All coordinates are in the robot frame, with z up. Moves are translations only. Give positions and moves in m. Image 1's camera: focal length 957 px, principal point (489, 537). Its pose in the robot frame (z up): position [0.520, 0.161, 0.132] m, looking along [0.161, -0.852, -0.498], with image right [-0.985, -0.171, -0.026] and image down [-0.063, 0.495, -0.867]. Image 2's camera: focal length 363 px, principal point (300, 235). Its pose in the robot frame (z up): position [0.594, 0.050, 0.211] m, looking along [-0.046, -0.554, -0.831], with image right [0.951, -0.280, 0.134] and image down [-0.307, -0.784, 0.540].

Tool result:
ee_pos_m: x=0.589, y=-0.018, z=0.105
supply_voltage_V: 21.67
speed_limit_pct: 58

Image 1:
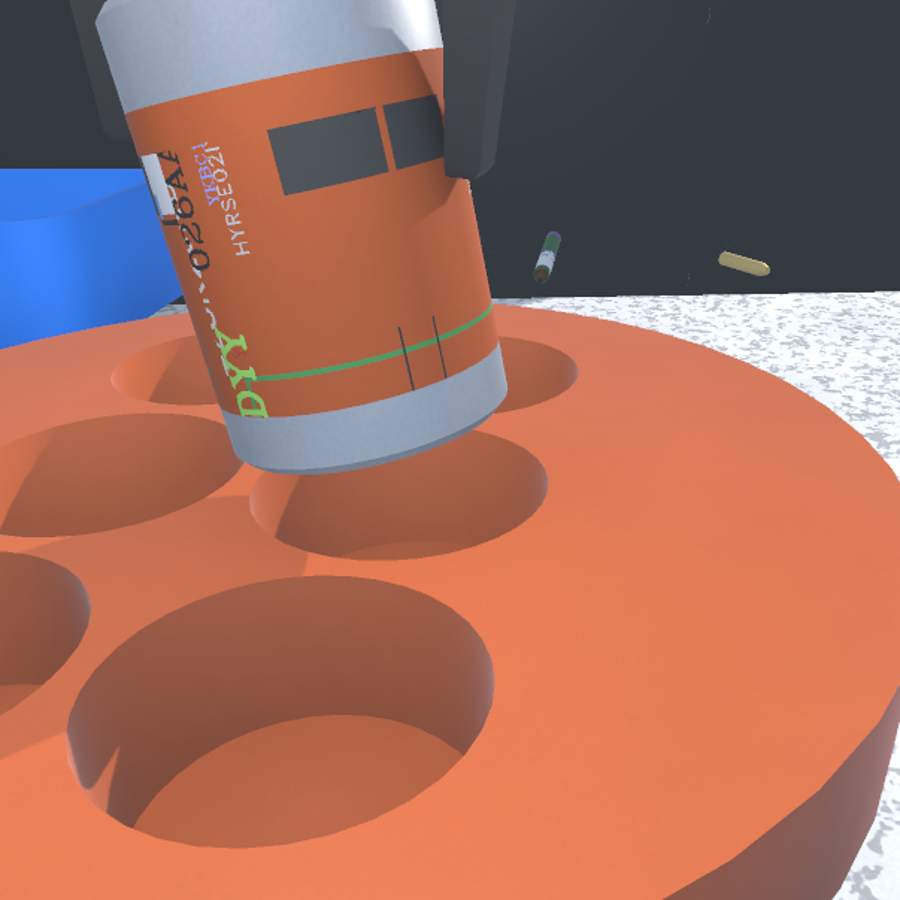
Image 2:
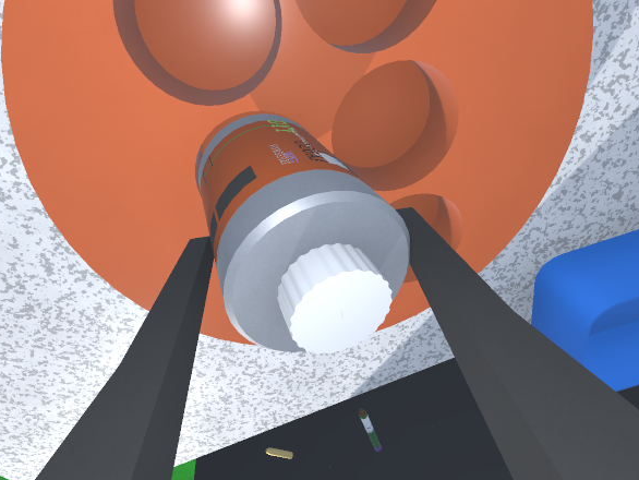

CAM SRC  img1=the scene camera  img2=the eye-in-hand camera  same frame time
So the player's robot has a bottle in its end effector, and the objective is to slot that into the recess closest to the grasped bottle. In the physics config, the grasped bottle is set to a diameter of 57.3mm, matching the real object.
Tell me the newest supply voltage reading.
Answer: 21.67 V
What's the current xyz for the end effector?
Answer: x=0.589, y=-0.018, z=0.105
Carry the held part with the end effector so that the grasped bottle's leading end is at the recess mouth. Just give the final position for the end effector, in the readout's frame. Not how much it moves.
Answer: x=0.587, y=-0.026, z=0.087
